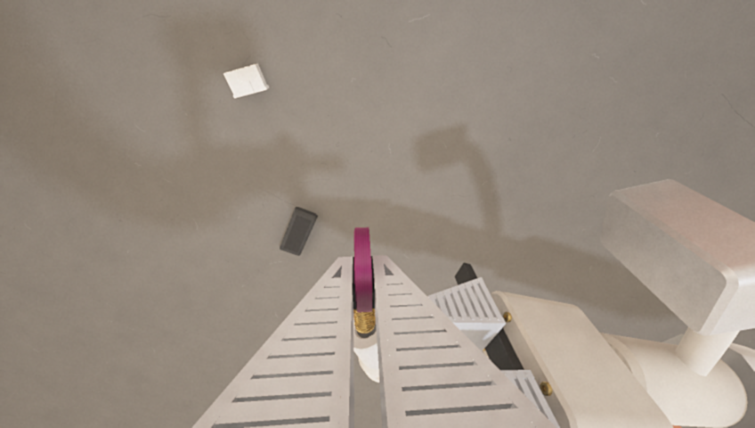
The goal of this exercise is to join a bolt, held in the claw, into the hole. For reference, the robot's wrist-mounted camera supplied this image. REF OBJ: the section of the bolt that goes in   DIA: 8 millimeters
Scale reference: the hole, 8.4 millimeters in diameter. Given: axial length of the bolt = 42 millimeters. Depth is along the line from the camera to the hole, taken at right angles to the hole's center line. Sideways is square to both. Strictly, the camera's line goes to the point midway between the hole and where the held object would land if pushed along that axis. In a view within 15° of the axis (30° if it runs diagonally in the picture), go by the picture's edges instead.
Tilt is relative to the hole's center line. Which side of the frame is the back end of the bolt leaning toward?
Right
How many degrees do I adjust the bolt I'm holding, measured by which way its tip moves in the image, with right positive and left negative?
19°
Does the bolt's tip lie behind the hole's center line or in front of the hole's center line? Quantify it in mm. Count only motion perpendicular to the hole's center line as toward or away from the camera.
0 mm
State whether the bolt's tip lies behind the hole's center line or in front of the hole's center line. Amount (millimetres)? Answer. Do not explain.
0 mm
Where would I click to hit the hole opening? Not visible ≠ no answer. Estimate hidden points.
(366, 326)
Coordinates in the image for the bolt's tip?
(364, 324)
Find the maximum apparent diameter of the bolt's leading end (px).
20
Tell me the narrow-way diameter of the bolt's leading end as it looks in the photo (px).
17
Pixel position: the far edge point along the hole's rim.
(361, 319)
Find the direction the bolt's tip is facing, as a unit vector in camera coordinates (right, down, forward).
[0.00, 0.84, 0.55]
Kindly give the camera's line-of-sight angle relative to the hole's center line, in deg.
41
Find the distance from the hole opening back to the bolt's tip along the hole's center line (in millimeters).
2
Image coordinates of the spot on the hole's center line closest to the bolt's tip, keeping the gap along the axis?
(364, 324)
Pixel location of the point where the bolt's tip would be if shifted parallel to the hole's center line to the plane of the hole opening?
(366, 326)
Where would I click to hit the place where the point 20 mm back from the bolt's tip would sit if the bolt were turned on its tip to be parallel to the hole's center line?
(342, 291)
